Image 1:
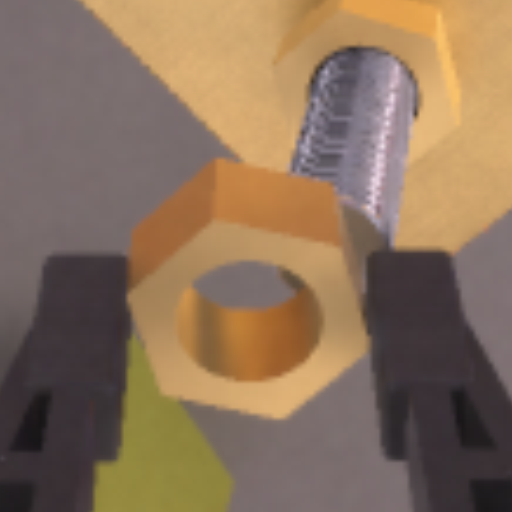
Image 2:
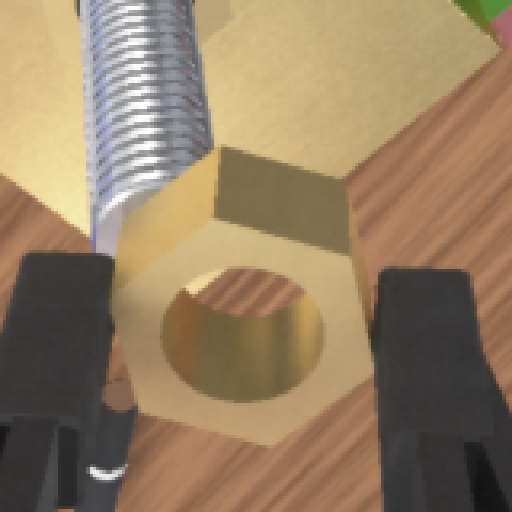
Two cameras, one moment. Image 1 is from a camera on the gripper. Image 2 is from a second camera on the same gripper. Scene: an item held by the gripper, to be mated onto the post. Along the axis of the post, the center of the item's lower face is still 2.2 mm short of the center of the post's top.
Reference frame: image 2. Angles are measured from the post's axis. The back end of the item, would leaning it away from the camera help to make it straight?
Yes
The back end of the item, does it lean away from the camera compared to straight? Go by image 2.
No
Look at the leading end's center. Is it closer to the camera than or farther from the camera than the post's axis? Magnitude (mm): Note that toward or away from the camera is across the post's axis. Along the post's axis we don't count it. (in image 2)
1.5 mm farther
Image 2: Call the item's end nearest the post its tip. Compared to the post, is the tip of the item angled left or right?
Right.
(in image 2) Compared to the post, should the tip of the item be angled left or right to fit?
Left.
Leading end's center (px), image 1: [247, 253]
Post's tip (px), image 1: [329, 252]
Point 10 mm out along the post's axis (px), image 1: [316, 308]
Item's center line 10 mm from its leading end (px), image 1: [249, 320]
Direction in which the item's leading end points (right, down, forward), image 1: [0.02, -0.37, 0.93]
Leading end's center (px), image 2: [247, 253]
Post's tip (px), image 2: [159, 237]
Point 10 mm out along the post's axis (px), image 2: [168, 326]
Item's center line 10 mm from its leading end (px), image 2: [243, 334]
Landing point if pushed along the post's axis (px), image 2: [244, 235]
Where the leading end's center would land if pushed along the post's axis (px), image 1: [251, 242]
